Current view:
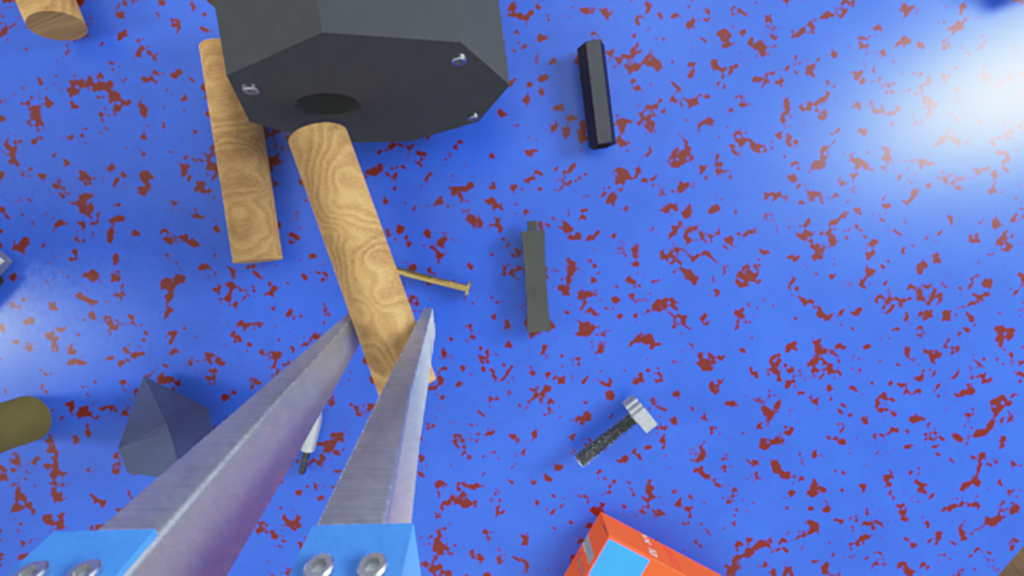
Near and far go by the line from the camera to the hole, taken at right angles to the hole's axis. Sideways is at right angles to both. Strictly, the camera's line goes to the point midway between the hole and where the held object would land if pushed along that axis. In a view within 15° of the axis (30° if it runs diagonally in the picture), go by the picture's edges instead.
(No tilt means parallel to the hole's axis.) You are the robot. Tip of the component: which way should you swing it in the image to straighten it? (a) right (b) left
a

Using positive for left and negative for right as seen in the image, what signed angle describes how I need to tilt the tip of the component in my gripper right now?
-10°

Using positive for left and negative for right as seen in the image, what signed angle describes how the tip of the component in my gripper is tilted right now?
10°

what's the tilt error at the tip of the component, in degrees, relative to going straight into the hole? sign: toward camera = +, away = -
-9°

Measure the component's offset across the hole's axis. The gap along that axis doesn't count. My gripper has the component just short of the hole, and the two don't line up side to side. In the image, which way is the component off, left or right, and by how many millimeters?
Left, 5.4 mm

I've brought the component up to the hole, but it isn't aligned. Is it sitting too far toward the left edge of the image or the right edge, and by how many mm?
The left edge, 5.4 mm
